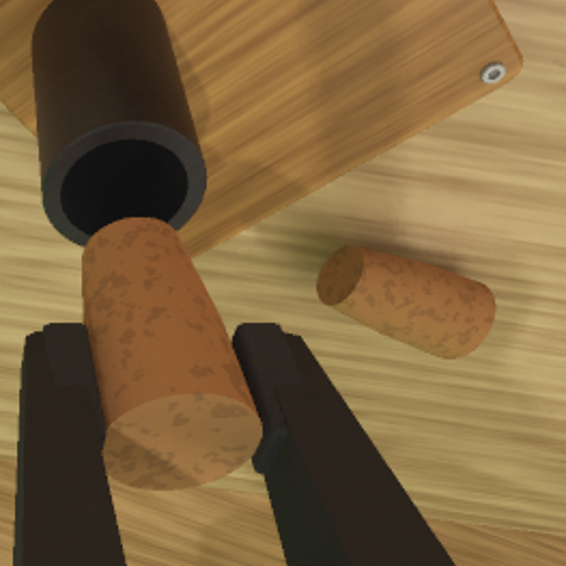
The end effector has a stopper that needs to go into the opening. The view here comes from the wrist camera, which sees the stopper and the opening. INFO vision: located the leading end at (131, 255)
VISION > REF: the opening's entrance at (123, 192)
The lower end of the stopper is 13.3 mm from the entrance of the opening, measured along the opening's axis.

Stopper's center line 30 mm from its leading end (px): (169, 409)
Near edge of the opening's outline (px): (114, 141)
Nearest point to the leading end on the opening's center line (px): (132, 246)
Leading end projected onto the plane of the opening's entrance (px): (122, 201)
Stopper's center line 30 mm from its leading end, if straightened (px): (156, 407)

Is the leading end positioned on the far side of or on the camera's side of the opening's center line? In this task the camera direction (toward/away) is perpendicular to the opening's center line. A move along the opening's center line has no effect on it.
Far side

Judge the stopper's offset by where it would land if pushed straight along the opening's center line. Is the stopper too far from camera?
Yes

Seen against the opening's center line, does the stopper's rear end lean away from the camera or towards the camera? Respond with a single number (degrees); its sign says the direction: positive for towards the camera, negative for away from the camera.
-1
